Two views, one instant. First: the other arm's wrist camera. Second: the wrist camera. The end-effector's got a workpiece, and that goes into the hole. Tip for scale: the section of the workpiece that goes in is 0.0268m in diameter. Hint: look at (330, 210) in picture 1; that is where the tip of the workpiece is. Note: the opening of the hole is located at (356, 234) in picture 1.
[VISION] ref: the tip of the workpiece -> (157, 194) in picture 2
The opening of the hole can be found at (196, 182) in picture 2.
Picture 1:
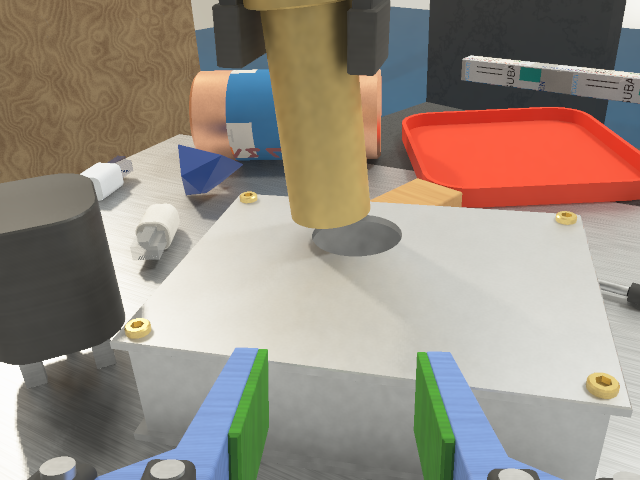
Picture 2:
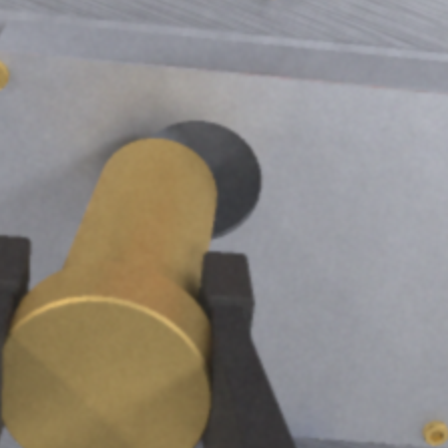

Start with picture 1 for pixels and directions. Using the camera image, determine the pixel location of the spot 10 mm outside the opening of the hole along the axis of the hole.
(356, 207)

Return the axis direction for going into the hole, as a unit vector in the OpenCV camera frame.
[0.04, 0.88, 0.48]

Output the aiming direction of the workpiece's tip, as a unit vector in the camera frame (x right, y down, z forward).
[0.11, 0.88, 0.46]

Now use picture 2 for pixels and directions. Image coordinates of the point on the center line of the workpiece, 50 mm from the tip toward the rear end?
(126, 304)

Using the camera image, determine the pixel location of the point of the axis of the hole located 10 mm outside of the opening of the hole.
(196, 200)

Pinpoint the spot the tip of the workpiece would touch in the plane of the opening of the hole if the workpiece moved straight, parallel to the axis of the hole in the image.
(158, 179)

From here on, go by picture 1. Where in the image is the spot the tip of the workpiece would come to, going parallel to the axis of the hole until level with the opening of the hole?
(331, 232)

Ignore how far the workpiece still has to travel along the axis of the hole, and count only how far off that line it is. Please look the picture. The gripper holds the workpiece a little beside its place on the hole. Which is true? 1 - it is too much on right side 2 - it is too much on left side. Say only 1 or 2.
2

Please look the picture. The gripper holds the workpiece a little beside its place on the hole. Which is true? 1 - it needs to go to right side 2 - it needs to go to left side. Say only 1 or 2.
1

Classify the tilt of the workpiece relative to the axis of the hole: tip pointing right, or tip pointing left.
Right

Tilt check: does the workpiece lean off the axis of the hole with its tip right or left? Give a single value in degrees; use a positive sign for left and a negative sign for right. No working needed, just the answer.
-4

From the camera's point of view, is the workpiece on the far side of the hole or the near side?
The far side

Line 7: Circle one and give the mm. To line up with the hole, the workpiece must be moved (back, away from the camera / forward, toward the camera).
Forward, toward the camera, 1.8 mm

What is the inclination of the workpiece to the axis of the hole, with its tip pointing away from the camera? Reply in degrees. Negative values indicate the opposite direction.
-1

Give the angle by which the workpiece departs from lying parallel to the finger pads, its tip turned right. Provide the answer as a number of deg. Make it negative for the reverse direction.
6
